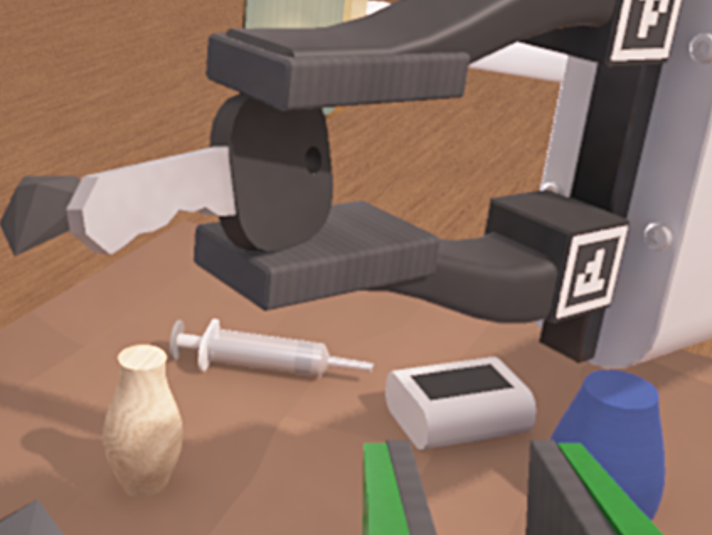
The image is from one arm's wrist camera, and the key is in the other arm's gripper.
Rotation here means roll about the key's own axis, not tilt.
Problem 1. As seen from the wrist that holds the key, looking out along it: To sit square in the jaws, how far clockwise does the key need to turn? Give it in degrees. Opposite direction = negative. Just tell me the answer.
-15
